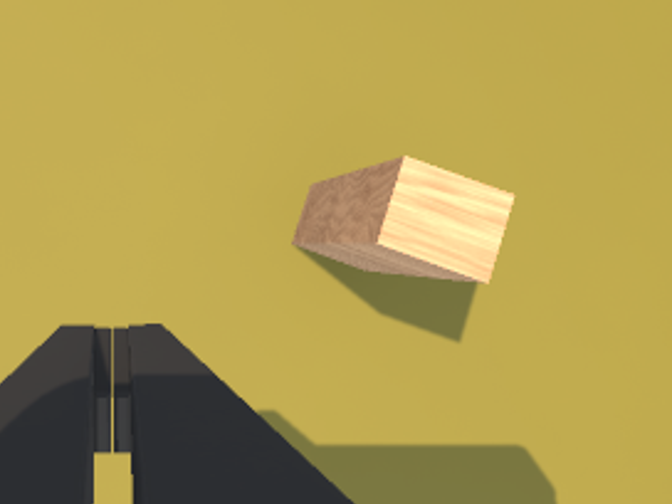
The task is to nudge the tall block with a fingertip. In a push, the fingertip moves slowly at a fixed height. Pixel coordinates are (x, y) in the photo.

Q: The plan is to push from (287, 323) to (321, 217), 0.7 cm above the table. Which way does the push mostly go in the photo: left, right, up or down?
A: up

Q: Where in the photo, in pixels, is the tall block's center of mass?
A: (382, 224)

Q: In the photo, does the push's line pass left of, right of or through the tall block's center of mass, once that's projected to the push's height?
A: Left of it

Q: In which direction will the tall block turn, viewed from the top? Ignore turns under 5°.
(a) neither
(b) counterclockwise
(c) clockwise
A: c
